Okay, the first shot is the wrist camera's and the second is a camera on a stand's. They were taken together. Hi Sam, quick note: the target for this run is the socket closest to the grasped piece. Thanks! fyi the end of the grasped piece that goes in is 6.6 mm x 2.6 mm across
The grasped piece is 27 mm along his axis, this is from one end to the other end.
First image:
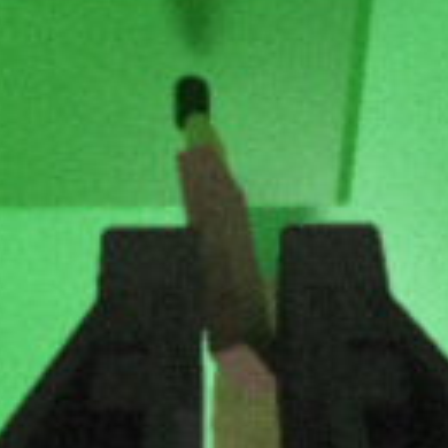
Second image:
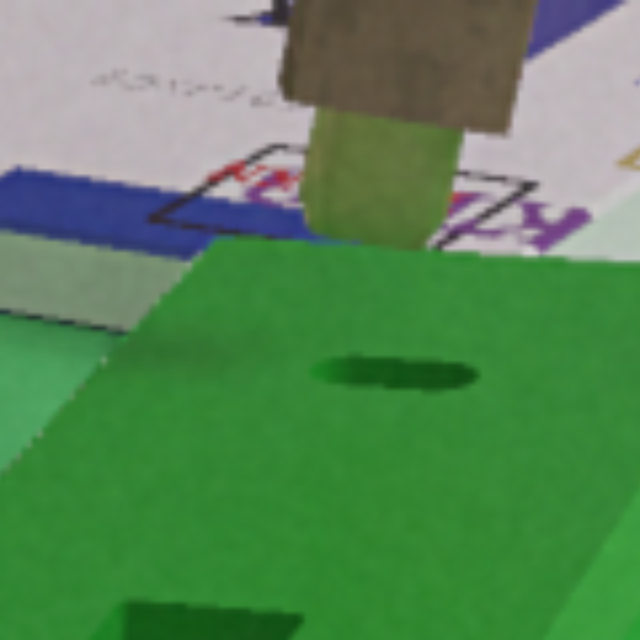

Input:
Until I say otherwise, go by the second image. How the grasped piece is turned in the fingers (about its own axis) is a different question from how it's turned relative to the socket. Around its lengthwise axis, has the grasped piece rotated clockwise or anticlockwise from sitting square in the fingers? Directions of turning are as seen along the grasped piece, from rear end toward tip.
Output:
Anticlockwise

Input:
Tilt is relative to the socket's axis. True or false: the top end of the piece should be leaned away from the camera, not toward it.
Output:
False

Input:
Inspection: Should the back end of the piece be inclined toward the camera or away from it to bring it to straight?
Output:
The back end should be inclined 4° toward the camera.

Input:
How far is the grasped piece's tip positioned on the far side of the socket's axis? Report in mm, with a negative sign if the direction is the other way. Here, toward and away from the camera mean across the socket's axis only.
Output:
1.4

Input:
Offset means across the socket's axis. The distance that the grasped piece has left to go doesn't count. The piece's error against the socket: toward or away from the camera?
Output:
Away

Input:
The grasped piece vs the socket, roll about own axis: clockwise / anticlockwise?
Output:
Anticlockwise

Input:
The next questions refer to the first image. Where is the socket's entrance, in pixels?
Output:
[191, 105]

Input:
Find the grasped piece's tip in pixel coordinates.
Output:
[202, 129]

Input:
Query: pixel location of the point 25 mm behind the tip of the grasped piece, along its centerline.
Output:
[243, 351]

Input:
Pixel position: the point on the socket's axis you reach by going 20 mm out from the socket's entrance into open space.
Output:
[192, 243]

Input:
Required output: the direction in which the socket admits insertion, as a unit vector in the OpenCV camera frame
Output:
[-0.02, -0.76, 0.65]

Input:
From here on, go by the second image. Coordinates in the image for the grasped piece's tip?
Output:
[365, 238]

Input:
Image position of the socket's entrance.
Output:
[394, 373]

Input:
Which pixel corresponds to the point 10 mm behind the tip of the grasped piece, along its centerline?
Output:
[413, 8]

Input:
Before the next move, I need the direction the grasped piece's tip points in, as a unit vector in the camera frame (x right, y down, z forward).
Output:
[-0.18, 0.88, 0.44]

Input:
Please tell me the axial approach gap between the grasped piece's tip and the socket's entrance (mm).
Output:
5.6 mm

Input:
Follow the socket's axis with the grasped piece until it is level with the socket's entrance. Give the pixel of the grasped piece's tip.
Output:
[369, 362]

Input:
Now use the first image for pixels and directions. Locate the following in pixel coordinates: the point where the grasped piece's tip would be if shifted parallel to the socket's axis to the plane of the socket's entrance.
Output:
[202, 94]

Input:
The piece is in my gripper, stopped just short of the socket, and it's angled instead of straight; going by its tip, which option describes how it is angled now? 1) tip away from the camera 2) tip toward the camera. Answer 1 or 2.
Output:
2

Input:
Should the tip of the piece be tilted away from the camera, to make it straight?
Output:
Yes

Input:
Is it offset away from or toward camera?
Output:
Toward
